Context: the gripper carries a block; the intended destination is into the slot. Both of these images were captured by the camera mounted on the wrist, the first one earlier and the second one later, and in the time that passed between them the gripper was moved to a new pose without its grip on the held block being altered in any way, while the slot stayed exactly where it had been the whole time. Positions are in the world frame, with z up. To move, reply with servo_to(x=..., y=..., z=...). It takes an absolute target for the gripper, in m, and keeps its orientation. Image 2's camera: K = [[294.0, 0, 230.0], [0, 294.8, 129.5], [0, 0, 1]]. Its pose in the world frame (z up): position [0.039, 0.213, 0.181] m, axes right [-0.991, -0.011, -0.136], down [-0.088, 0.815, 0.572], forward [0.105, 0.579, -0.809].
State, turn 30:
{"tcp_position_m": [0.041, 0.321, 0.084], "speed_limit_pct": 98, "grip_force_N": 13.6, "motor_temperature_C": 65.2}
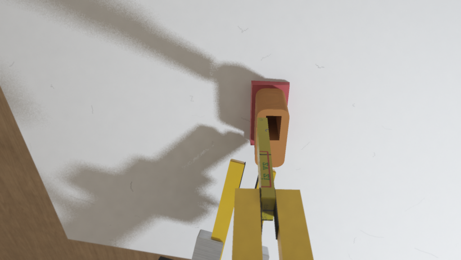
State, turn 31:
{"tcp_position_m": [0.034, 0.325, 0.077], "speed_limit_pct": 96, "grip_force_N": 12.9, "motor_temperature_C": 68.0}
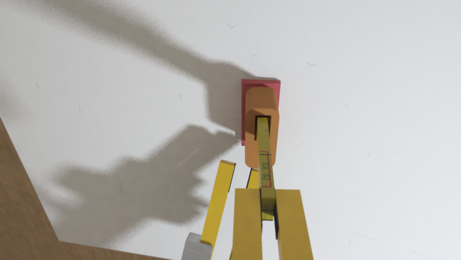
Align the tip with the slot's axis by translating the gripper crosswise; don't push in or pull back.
servo_to(x=0.033, y=0.327, z=0.077)

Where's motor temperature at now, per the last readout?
68.0 C
